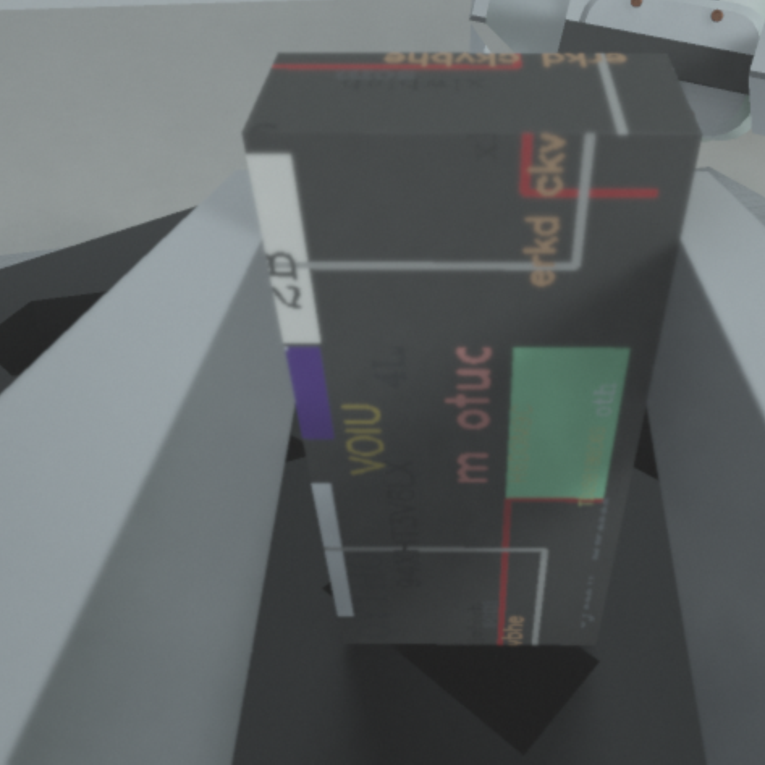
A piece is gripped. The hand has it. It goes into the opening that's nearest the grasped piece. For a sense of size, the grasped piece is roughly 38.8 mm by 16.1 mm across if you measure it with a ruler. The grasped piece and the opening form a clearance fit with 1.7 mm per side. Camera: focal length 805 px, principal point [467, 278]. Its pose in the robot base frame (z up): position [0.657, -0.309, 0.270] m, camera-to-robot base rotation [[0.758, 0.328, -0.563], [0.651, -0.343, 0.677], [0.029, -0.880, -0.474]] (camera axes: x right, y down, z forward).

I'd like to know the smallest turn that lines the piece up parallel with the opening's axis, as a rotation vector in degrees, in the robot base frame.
[-9, -6, 0]
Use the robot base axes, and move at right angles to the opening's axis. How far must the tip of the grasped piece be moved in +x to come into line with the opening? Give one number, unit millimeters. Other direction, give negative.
0
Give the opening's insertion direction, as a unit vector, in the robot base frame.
[0.00, 0.00, -1.00]
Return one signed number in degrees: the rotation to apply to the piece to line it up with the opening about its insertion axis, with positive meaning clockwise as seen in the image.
40
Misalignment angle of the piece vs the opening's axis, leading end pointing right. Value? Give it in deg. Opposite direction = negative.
1
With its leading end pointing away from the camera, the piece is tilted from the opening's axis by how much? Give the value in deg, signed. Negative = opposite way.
11
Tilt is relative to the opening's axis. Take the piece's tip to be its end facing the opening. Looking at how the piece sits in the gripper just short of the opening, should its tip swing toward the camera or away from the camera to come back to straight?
Its tip should swing 11° toward the camera.
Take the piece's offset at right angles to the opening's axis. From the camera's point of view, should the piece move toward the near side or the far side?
Toward the near side.
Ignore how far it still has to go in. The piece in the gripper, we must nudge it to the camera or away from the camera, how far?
To the camera, 3 mm.
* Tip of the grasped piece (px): [469, 595]
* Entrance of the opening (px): [455, 623]
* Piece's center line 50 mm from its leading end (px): [470, 380]
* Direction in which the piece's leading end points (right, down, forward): [0.00, 0.77, 0.63]
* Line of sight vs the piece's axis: 29°
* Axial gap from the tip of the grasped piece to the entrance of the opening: 3 mm
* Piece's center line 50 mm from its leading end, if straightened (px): [481, 332]
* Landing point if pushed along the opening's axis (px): [469, 609]
